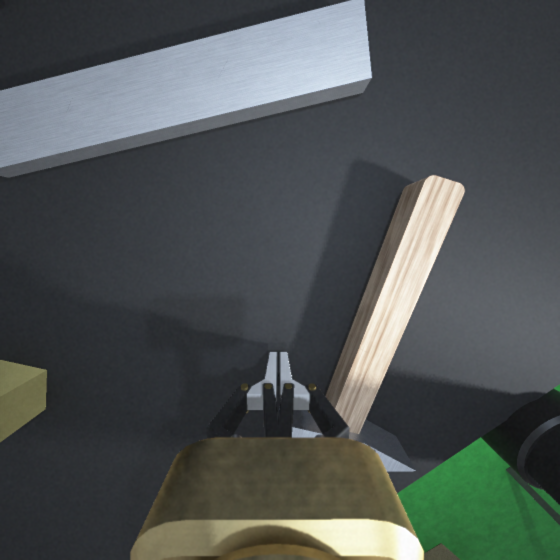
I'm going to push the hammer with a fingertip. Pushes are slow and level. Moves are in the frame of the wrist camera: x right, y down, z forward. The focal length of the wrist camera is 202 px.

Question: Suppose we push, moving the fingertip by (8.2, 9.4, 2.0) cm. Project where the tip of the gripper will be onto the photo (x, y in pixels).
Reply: (364, 449)

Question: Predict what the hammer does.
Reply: It slides, and turns clockwise by about 25° (seen from above).
